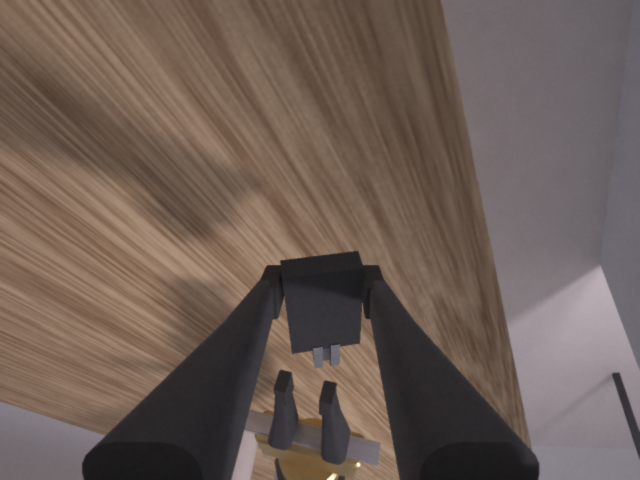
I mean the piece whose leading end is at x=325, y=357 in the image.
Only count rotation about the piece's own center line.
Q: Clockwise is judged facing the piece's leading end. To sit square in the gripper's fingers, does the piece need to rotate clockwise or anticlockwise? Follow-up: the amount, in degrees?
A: anticlockwise, 9.6 deg

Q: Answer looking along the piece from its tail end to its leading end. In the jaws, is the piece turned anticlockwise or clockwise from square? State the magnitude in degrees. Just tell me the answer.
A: anticlockwise, 9.6 deg

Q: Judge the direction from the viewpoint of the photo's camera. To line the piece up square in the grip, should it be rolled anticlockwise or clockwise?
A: clockwise
